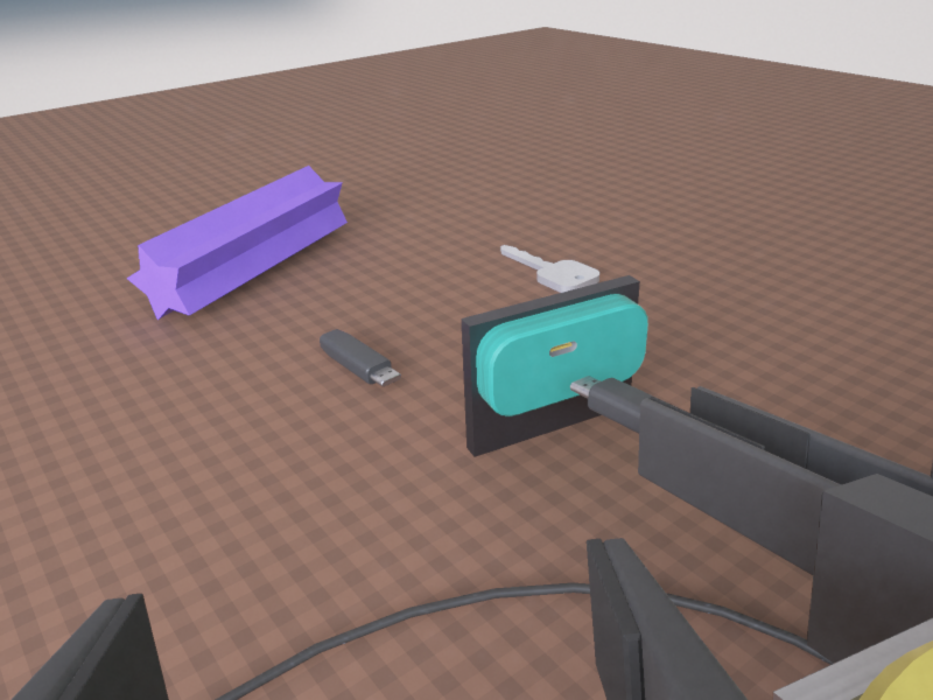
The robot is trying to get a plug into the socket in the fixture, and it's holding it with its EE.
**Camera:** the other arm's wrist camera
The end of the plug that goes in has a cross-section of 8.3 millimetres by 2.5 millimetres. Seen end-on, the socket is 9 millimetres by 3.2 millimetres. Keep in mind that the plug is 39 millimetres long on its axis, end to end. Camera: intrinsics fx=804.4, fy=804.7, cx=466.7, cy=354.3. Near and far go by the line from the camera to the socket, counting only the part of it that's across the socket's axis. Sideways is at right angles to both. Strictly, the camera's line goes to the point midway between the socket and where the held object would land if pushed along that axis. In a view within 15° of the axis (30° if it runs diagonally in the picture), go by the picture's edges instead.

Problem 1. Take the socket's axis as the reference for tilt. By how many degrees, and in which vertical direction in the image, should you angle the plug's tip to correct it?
12° up

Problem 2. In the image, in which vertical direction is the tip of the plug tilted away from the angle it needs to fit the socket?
Down

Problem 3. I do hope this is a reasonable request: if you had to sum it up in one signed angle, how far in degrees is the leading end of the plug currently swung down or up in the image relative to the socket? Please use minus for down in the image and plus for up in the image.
-12°

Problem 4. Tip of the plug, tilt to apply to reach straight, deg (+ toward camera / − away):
-11°

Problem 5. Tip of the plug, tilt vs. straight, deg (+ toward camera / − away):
11°

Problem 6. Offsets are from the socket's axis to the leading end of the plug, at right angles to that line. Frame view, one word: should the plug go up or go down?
up

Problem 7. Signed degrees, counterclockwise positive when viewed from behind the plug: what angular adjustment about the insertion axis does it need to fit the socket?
+7
